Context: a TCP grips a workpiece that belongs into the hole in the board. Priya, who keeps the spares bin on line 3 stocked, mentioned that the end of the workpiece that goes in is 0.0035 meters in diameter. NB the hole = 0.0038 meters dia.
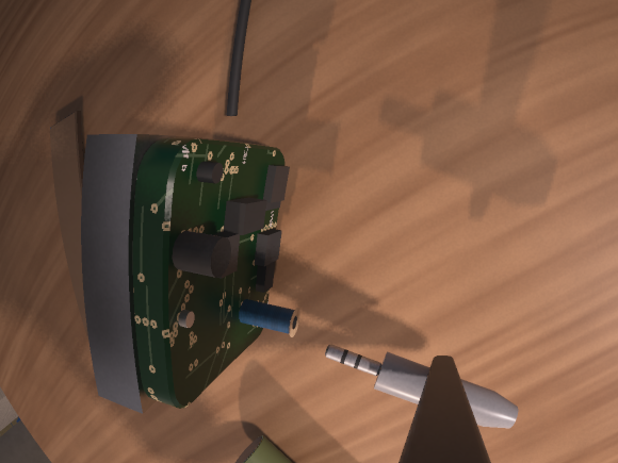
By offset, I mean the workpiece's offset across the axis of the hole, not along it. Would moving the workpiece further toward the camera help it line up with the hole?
No
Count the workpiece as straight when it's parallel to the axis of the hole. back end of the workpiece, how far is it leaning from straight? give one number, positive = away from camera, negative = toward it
+4°
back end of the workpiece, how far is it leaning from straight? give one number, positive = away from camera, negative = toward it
+4°
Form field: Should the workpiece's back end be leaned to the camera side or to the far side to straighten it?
The back end should be leaned 4° to the camera side.
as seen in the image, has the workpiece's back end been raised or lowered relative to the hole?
it's been lowered.
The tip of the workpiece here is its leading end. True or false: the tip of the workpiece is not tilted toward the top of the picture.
False
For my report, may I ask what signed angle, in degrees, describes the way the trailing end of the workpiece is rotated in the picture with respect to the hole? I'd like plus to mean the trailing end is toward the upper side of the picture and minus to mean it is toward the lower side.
-8°
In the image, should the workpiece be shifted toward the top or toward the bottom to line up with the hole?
Toward the top
